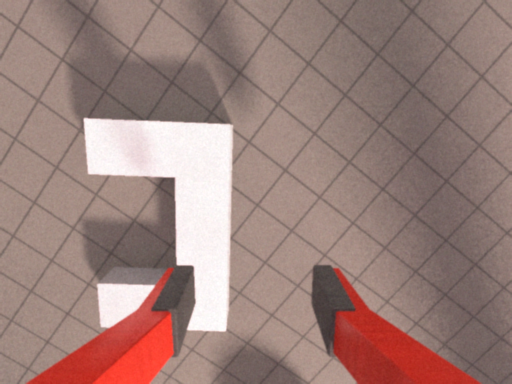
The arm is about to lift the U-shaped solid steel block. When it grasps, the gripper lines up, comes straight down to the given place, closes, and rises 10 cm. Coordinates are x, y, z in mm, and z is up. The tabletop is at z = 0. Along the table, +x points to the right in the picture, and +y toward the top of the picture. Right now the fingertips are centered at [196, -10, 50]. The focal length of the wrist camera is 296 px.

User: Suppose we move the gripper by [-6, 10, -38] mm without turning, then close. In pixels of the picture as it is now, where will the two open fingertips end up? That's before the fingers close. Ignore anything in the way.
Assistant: [196, 230] and [286, 230]

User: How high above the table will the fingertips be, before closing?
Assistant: 12 mm

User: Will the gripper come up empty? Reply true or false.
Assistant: true
